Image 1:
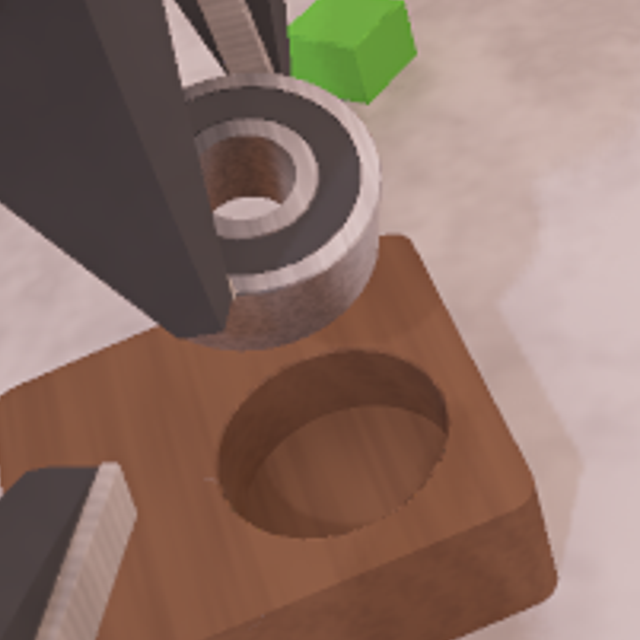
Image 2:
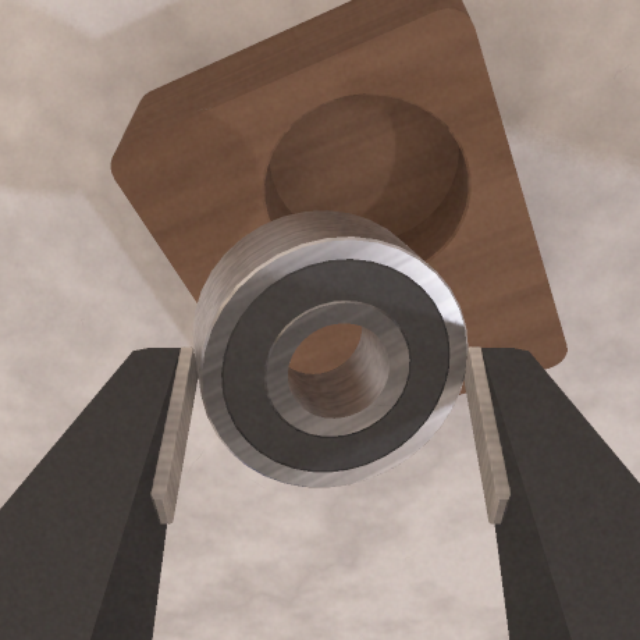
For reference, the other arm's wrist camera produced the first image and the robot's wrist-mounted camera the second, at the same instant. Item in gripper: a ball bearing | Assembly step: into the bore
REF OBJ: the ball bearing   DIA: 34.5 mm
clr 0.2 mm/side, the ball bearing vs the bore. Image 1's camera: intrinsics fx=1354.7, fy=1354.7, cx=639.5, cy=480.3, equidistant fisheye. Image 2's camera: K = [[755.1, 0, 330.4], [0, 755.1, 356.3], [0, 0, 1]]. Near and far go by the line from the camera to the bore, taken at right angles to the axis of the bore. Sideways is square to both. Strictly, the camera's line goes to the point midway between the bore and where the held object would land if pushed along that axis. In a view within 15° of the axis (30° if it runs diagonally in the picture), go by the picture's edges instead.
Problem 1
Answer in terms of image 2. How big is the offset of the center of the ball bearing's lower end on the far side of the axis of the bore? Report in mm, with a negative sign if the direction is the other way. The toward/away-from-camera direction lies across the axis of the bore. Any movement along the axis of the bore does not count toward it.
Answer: +3.3
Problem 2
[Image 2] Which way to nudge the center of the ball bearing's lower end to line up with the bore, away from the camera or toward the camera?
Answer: toward
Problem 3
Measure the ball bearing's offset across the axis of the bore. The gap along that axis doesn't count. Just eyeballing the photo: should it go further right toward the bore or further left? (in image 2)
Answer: It should go further right.
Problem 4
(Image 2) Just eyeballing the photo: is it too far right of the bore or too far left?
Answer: It's too far left.
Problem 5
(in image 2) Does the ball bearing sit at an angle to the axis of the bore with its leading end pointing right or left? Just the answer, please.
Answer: left
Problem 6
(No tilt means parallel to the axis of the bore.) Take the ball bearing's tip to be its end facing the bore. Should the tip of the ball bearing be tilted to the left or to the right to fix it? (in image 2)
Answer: The tip should be tilted to the right.
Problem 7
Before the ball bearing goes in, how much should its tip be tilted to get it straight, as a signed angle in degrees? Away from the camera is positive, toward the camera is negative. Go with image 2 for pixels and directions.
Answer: -15°
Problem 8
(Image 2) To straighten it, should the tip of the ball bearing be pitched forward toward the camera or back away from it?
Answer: The tip should be pitched forward toward the camera.
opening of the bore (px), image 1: (329, 437)
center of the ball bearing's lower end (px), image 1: (249, 237)
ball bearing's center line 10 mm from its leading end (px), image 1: (245, 192)
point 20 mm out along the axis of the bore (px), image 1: (291, 344)
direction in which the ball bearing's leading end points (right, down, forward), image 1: [-0.19, 0.41, 0.89]
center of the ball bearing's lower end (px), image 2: (317, 331)
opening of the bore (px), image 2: (366, 196)
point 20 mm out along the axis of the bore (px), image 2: (371, 260)
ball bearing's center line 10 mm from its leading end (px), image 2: (333, 360)
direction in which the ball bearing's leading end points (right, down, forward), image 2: [-0.22, -0.40, 0.89]
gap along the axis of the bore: 32.8 mm
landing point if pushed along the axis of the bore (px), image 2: (319, 214)
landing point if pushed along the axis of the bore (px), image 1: (313, 397)
